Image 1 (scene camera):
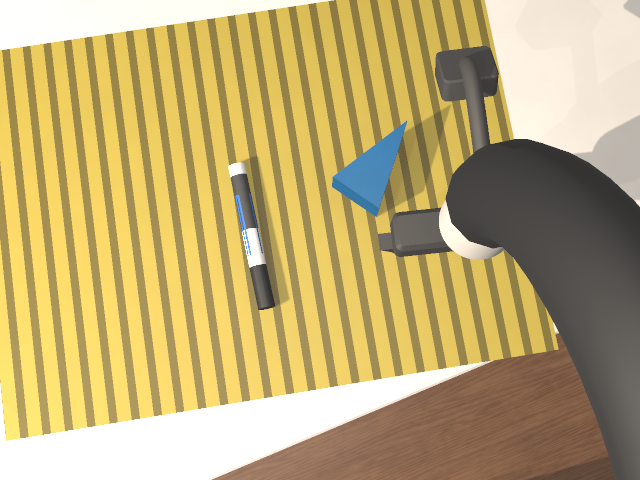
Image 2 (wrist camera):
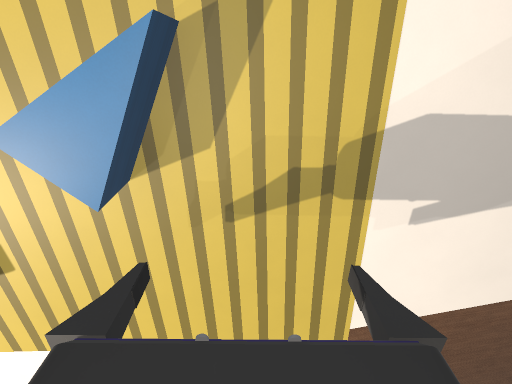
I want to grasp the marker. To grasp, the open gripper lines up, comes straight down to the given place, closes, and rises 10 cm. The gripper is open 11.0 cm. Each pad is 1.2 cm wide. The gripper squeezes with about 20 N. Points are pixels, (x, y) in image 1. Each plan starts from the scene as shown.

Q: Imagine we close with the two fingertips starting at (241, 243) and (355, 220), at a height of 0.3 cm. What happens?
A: A finger hits the triangular block on the way in.

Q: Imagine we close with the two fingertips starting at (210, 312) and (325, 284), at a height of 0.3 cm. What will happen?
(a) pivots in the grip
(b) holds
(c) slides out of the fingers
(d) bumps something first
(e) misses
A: b

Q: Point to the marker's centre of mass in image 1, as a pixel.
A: (251, 236)

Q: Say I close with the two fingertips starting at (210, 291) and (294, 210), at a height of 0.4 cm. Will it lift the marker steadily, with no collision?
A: Yes

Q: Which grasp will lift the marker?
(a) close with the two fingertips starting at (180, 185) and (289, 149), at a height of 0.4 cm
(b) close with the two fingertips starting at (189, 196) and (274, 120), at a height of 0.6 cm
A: (a)

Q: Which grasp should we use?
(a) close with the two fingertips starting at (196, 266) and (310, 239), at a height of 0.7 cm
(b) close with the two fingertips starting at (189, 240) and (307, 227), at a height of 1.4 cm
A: (a)
